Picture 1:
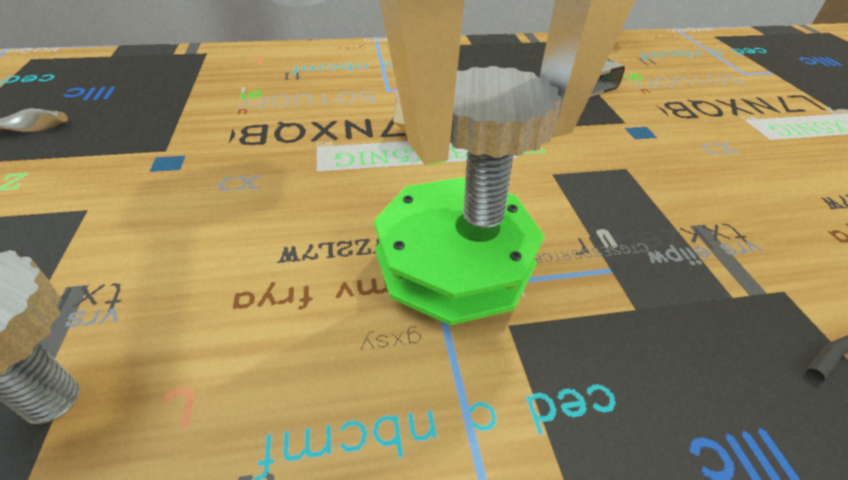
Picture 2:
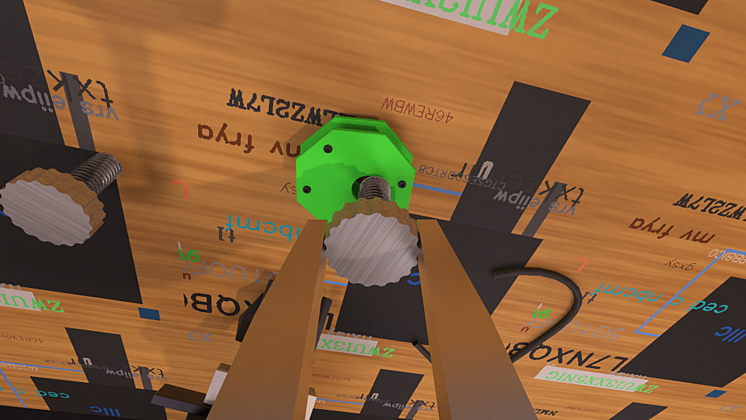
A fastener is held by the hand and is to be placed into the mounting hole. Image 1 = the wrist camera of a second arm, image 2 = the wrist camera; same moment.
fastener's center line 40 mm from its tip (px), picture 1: (493, 118)
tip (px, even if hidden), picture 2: (374, 188)
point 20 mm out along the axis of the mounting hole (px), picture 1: (484, 183)
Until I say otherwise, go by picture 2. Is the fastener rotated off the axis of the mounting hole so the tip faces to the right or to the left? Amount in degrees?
right, 2°
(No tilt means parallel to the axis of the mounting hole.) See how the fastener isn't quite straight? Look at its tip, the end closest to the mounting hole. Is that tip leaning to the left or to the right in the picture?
Right
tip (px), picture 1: (483, 214)
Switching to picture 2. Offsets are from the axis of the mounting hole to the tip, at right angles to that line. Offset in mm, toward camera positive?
2 mm
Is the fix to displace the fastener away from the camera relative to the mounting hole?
Yes
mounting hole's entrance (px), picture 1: (477, 226)
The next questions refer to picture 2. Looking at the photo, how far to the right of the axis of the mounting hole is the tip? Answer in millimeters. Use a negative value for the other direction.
4
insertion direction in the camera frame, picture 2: [0.00, -0.60, 0.80]
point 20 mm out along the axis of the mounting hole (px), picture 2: (367, 213)
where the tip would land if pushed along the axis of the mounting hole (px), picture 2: (374, 186)
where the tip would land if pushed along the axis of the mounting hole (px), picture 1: (482, 219)
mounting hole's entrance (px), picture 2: (367, 190)
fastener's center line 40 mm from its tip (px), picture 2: (372, 238)
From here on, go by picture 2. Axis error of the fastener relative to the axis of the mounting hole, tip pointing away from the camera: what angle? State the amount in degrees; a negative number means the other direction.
2
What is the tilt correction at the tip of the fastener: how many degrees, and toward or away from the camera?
2° toward the camera
